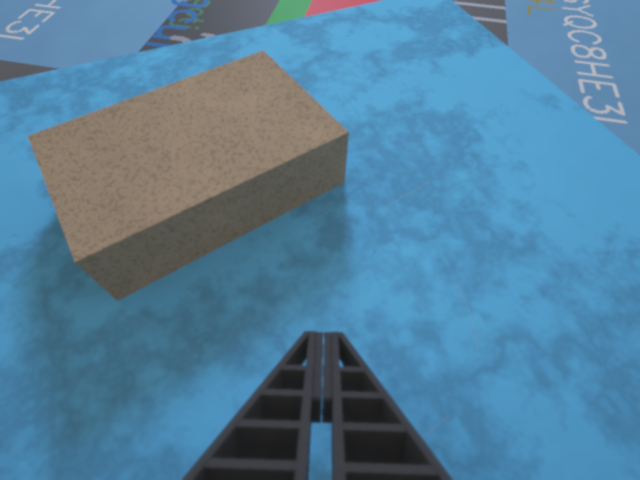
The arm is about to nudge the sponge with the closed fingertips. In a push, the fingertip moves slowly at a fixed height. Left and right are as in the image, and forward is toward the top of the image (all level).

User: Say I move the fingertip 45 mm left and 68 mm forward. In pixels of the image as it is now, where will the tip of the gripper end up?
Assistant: (208, 173)

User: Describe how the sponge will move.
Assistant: It slides along with almost no turn.

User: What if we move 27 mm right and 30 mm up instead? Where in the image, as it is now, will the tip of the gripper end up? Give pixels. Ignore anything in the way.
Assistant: (440, 300)

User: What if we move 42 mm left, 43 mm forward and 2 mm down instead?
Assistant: (207, 227)

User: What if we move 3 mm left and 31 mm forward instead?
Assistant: (315, 254)

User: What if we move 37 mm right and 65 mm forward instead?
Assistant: (417, 179)
